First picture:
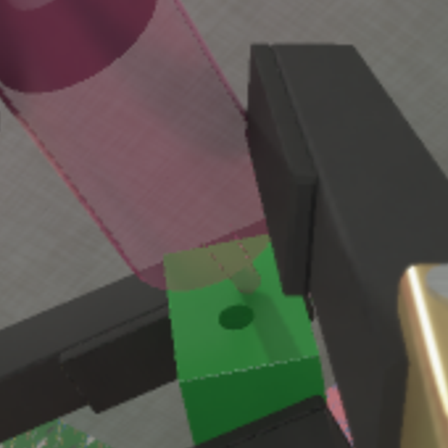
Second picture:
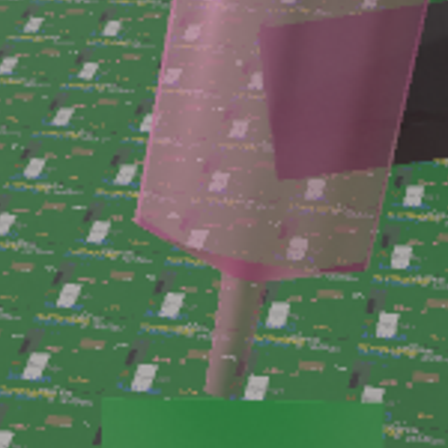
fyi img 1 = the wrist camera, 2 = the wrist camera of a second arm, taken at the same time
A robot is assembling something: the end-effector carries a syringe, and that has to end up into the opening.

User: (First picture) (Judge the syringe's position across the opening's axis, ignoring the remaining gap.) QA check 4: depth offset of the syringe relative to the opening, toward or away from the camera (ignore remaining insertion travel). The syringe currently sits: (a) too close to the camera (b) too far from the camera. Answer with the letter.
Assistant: b
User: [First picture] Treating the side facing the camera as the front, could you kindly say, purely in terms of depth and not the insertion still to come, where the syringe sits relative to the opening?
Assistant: Behind it
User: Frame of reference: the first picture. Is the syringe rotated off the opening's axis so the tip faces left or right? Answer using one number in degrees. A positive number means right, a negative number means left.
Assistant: +16
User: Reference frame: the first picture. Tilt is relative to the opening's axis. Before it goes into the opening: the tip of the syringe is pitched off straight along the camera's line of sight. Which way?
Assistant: Away from the lens
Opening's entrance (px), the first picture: (236, 317)
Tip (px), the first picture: (249, 283)
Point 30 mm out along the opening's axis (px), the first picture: (191, 97)
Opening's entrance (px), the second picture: (276, 400)
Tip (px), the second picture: (222, 392)
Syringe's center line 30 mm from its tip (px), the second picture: (291, 42)
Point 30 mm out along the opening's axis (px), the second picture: (281, 50)
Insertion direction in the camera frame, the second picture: [-0.01, 1.00, 0.03]
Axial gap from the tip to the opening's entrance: 1 mm
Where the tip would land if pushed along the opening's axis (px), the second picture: (222, 400)
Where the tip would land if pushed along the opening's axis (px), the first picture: (249, 287)
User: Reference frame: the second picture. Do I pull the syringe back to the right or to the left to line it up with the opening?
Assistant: right
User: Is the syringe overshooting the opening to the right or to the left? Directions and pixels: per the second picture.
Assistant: left
